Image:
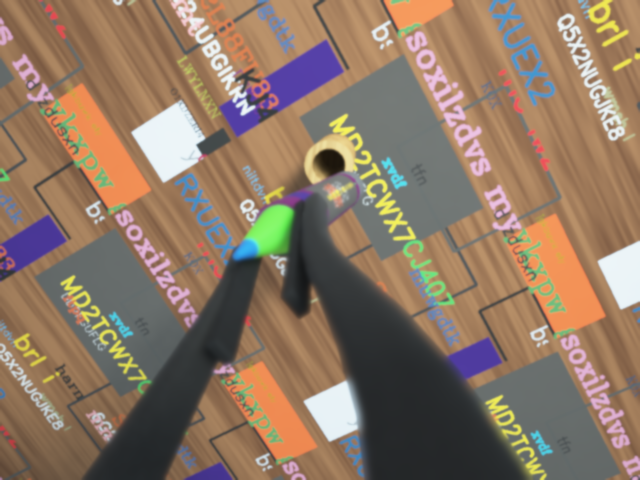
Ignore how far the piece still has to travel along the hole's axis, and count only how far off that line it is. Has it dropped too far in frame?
Yes
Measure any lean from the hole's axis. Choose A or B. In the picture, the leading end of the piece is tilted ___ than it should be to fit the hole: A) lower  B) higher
A
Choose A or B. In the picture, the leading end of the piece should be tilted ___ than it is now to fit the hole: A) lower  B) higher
B
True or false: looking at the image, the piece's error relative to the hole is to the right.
True
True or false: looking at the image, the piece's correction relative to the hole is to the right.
False
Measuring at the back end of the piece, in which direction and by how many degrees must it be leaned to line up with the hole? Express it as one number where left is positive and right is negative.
-10°
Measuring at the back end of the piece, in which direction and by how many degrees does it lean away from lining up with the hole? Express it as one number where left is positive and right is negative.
+10°
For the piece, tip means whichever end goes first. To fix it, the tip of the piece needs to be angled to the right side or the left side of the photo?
It needs to be angled to the left side.
